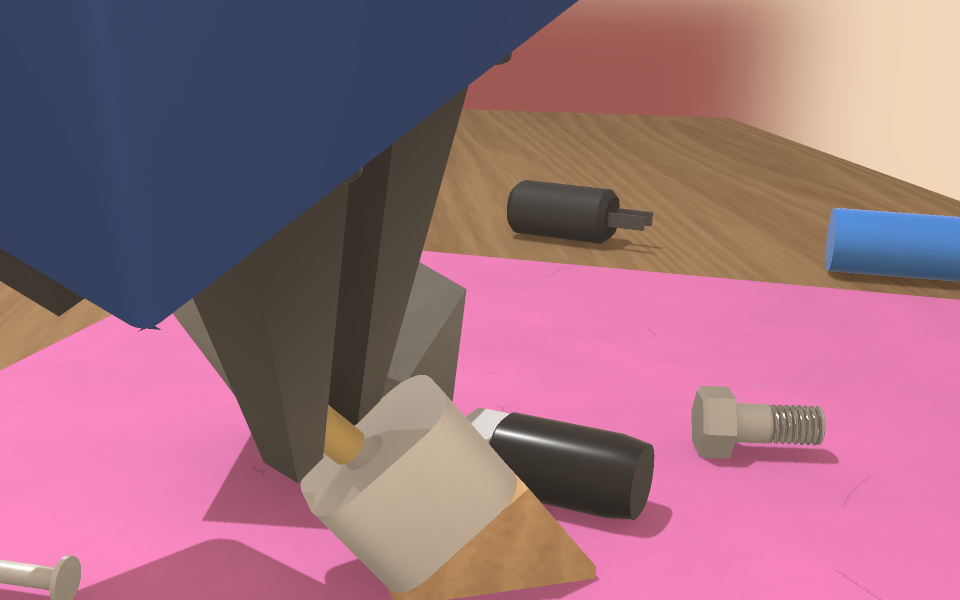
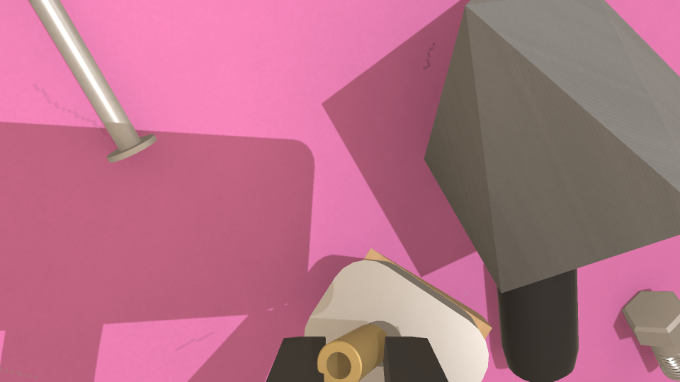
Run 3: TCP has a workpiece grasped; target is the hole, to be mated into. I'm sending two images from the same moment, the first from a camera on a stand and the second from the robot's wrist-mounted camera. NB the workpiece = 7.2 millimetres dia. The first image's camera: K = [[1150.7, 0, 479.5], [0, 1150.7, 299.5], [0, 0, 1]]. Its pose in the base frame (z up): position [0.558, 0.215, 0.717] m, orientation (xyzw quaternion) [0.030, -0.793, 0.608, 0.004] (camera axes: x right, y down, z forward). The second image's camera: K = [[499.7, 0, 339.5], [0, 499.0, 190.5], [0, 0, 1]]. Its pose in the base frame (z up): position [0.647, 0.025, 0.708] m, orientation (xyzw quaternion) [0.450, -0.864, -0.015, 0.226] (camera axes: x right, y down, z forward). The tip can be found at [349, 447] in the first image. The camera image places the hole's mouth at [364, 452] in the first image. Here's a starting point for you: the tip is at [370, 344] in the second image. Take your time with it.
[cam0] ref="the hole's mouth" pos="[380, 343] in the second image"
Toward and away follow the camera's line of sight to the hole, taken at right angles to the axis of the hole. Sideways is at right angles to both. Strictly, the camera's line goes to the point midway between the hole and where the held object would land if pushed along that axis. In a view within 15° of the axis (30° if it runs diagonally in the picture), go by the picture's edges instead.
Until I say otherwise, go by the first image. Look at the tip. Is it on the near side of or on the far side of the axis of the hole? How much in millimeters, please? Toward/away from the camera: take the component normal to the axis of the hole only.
0.4 mm to the near side
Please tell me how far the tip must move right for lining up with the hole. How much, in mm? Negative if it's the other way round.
+1.4
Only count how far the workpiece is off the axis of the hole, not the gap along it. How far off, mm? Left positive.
1.4 mm
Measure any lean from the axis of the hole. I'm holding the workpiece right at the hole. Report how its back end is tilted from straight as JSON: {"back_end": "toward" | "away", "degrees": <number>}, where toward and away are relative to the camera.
{"back_end": "toward", "degrees": 6}
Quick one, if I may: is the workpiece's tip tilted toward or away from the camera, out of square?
Away
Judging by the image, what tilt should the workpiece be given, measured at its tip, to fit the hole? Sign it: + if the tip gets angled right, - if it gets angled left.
-7°
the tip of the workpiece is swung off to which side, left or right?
right
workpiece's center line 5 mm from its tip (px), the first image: [330, 432]
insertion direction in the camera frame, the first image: [0.57, 0.71, 0.42]
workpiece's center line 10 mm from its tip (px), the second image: [352, 356]
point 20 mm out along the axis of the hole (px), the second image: [364, 365]
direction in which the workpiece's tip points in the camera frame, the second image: [0.35, 0.09, 0.93]
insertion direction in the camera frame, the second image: [0.19, 0.14, 0.97]
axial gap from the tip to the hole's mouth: 3.0 mm
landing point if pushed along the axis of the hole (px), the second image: [372, 341]
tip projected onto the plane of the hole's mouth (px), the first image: [359, 458]
